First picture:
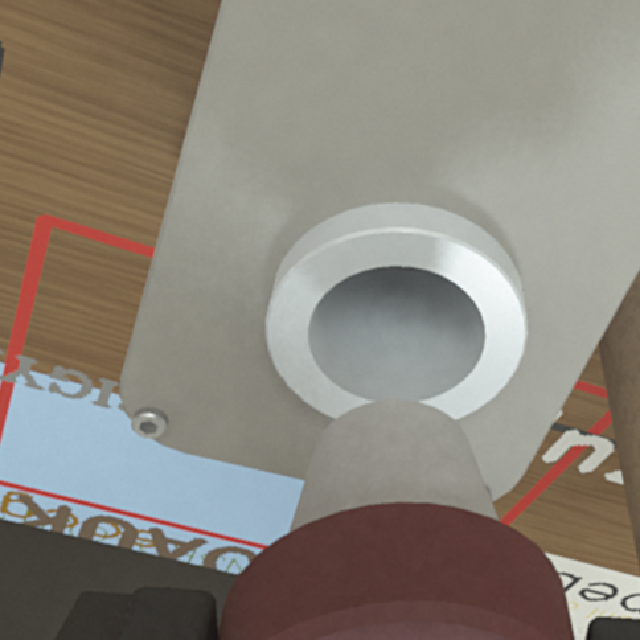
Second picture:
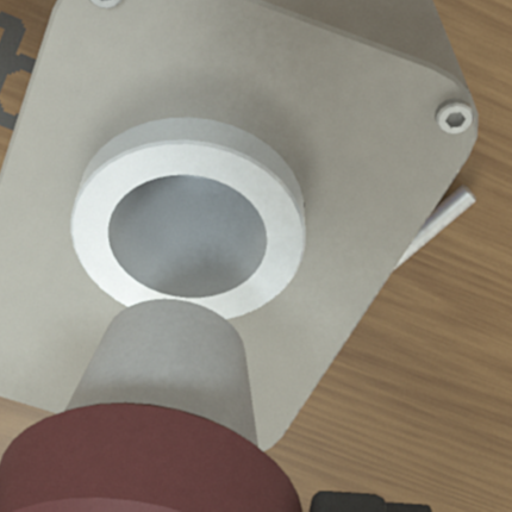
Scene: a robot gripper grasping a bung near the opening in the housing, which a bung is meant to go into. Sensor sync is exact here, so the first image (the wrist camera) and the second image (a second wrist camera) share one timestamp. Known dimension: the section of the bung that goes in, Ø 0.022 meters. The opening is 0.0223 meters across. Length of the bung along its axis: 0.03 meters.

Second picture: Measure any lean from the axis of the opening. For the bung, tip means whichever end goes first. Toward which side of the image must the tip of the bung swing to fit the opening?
Left

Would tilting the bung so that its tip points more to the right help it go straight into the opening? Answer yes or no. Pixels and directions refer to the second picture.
no

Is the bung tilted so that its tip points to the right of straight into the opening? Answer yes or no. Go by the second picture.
yes

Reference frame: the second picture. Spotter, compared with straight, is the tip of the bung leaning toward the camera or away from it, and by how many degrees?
Toward the camera, 2°
